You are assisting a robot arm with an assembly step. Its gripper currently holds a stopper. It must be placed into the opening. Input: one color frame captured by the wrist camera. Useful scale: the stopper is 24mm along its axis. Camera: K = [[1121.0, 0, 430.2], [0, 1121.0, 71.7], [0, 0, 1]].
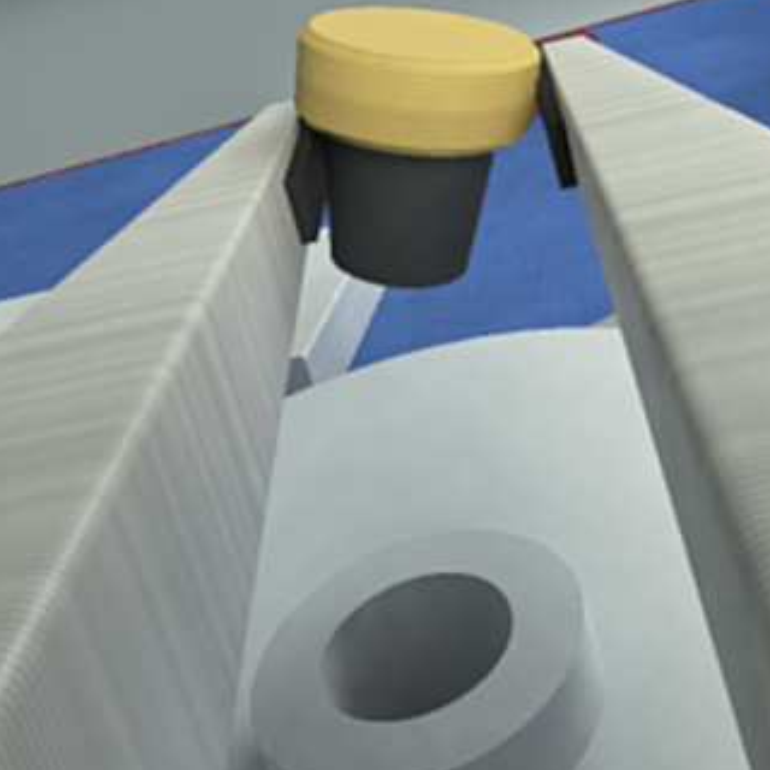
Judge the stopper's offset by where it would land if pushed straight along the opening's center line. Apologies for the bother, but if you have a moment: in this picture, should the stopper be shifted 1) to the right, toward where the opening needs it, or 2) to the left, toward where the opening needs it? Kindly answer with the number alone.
2
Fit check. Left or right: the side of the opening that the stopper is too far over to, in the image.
Right
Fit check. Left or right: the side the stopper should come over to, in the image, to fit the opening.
Left
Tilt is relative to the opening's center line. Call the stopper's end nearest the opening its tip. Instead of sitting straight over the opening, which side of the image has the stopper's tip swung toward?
Left
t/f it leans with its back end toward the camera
true
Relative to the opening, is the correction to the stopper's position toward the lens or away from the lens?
Toward the lens
